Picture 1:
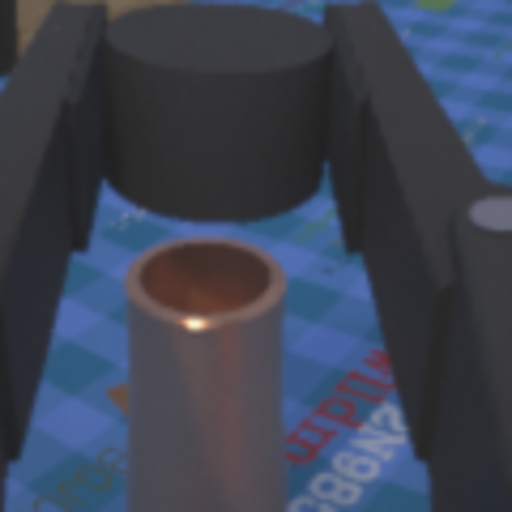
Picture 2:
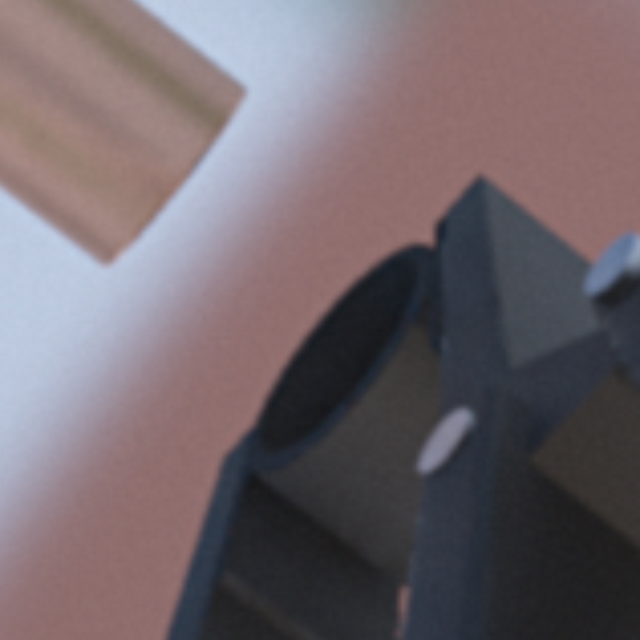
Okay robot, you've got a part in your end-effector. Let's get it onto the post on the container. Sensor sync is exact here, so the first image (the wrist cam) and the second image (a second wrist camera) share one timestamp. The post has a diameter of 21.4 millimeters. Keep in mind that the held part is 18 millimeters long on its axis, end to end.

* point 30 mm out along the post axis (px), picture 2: (423, 369)
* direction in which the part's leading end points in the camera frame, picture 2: [-0.74, -0.63, -0.23]
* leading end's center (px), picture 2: (338, 352)
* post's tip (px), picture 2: (177, 178)
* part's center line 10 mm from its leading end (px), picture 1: (216, 98)
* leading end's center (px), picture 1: (212, 173)
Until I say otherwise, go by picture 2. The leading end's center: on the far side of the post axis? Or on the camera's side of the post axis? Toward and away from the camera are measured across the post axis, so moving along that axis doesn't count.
camera's side
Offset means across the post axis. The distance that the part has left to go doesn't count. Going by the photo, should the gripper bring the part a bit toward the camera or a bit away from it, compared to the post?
A bit away from the camera, 6.5 mm.
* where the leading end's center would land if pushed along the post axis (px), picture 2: (156, 213)
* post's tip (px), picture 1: (205, 276)
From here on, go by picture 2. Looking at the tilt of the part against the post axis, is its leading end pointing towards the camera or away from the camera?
towards
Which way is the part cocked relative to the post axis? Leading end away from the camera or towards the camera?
towards
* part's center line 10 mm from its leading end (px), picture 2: (419, 417)
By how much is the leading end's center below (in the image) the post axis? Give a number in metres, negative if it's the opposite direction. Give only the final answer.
0.0037
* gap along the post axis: 0.0208 m
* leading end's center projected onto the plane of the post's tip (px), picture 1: (213, 308)
